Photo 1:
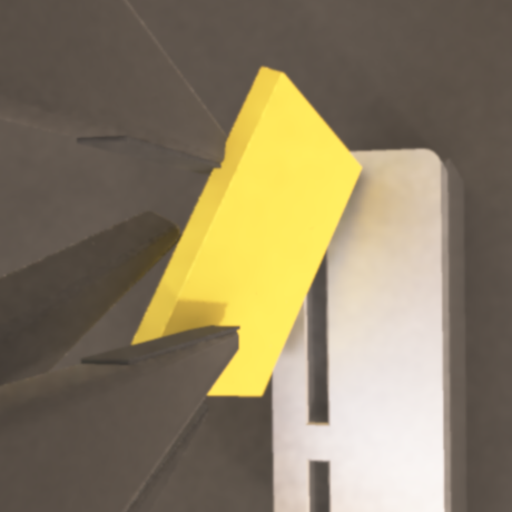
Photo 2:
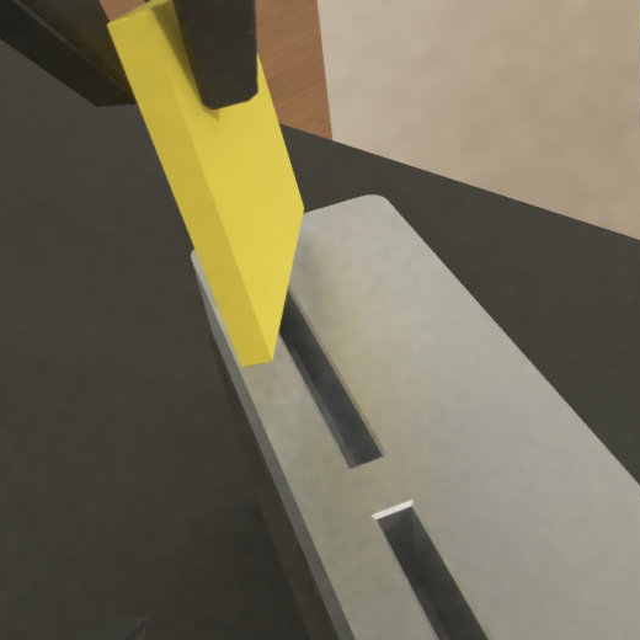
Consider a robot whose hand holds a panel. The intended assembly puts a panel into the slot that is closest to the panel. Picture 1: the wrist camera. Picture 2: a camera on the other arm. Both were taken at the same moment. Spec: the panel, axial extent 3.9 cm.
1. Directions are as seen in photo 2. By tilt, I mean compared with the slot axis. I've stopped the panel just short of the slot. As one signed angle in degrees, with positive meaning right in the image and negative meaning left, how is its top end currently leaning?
-7°

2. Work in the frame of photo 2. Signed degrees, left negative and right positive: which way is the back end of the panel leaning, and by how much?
-7°

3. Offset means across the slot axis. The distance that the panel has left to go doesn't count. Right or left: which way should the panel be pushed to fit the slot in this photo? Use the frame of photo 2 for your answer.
It should be pushed to the right.

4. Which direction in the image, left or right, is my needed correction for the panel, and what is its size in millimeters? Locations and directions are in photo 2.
Right, 1 mm

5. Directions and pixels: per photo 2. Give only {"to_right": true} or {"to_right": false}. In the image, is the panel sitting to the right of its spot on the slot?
{"to_right": false}

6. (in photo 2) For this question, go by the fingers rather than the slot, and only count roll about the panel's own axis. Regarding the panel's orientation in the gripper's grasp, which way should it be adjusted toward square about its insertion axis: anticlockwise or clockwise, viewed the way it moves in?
Anticlockwise

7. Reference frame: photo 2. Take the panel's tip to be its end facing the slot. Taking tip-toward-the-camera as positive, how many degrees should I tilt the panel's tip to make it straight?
-12 degrees

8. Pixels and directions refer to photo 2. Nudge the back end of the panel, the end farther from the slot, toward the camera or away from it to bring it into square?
Toward the camera

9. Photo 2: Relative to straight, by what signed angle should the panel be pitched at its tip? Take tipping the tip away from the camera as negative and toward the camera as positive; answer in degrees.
-12°

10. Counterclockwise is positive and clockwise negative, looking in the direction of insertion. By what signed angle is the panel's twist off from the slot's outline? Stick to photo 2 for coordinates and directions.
-21°

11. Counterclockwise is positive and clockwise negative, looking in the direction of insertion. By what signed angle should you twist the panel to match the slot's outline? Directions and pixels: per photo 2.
+21°

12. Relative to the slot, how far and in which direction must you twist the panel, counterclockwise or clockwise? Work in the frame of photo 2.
Twist it 21° counterclockwise.

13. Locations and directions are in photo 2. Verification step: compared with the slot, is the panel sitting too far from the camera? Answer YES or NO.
YES

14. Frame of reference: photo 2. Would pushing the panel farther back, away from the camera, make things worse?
Yes
